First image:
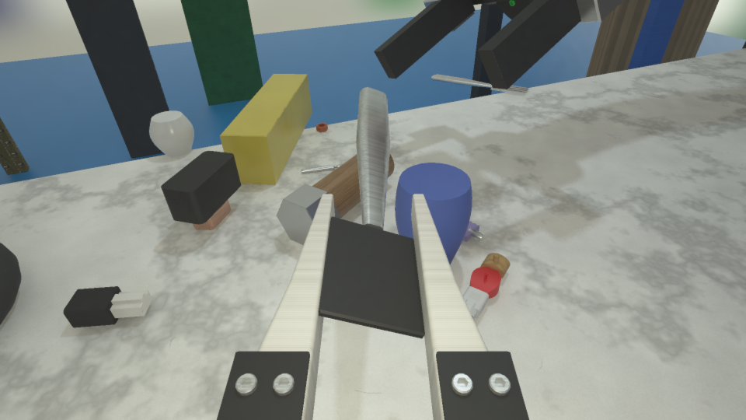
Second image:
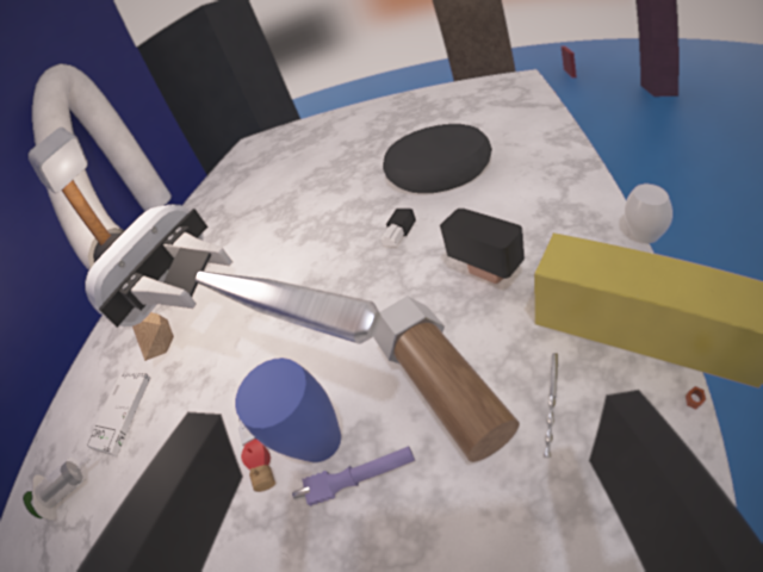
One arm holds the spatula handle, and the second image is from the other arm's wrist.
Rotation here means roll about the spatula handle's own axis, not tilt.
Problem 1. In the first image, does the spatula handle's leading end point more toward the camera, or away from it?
Away

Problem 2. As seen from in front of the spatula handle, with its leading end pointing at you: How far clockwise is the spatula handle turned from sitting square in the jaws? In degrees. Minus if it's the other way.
-19.4
